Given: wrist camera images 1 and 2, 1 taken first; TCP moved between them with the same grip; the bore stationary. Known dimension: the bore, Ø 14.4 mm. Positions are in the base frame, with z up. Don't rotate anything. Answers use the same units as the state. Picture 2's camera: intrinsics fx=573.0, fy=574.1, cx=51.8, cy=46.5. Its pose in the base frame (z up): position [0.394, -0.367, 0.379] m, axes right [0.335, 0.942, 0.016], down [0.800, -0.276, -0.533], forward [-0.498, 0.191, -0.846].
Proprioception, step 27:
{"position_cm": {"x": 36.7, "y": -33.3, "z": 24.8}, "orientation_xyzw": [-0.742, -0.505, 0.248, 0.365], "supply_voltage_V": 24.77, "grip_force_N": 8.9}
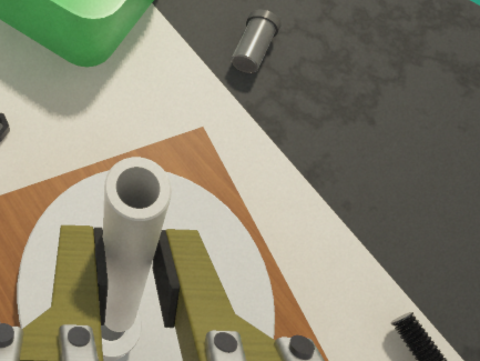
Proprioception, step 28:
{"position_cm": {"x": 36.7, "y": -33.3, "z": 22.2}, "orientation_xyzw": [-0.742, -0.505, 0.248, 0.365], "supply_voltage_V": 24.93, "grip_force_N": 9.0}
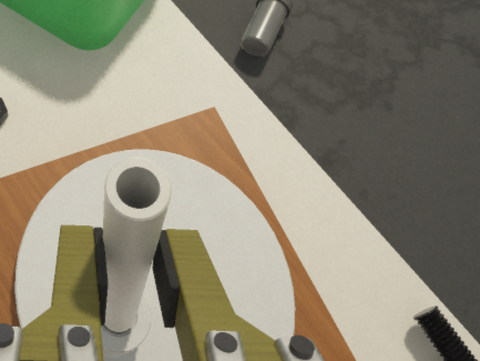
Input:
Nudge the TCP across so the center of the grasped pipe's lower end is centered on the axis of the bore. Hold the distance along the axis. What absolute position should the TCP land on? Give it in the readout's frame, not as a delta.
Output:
{"x": 36.7, "y": -33.3, "z": 22.2}
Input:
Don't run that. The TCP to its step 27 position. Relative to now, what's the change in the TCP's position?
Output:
{"x": 0.0, "y": 0.0, "z": 2.6}
